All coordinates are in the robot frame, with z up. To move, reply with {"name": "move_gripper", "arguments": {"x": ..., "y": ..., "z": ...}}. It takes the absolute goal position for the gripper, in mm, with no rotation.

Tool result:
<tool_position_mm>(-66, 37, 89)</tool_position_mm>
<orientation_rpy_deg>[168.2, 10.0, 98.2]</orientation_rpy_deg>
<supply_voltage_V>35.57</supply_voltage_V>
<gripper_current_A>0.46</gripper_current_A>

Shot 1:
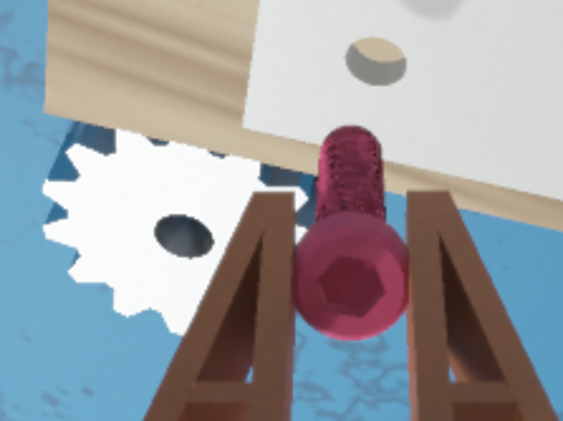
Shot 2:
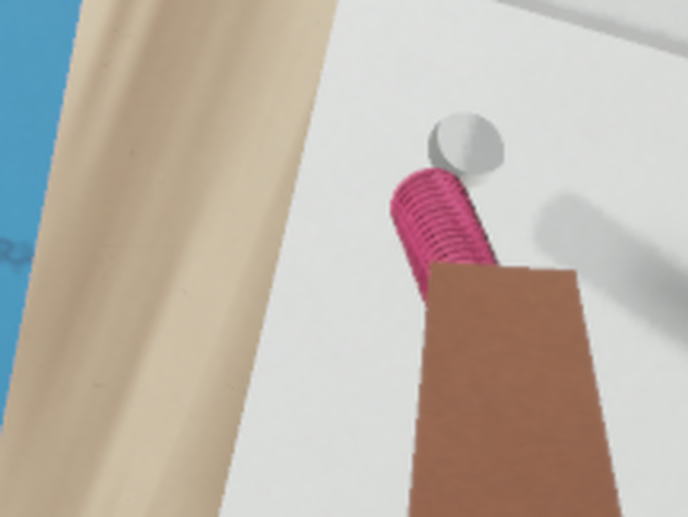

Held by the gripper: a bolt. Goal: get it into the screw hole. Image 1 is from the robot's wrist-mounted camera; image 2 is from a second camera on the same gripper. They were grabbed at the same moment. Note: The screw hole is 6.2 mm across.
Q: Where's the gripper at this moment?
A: (-66, 37, 89)

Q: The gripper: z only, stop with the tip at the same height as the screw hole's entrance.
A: {"name": "move_gripper", "arguments": {"x": -66, "y": 37, "z": 75}}

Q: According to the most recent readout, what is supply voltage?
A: 35.57 V
